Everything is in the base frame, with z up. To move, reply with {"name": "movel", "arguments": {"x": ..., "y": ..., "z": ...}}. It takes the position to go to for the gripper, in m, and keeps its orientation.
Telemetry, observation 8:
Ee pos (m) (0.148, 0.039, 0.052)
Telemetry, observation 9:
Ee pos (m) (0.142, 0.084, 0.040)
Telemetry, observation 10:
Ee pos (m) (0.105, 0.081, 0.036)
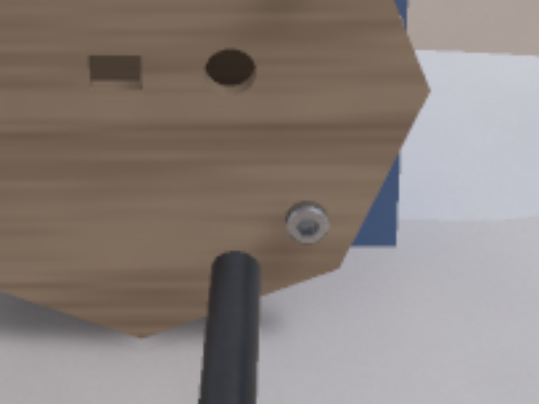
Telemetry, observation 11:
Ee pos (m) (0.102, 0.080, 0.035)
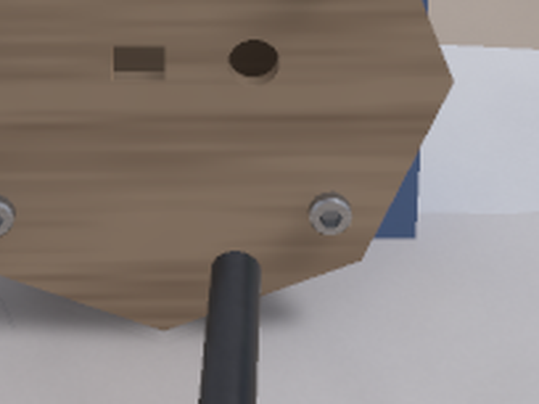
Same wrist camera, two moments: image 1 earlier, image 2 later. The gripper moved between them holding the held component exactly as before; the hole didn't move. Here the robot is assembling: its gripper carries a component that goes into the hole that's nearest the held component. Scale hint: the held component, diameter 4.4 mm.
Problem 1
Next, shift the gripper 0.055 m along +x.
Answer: {"name": "movel", "arguments": {"x": 0.157, "y": 0.080, "z": 0.035}}

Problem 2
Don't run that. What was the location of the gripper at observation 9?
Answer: (0.142, 0.084, 0.040)

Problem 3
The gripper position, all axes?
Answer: (0.102, 0.080, 0.035)
